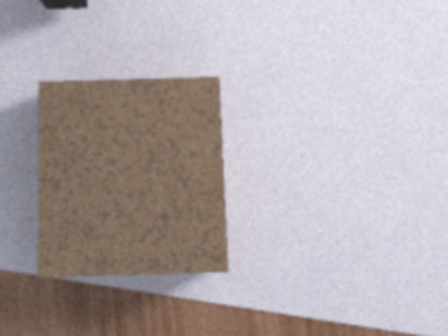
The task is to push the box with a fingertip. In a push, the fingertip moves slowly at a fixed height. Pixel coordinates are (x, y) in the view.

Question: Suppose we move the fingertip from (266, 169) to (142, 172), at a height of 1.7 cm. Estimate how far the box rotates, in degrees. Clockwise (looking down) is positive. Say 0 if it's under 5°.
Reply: 0
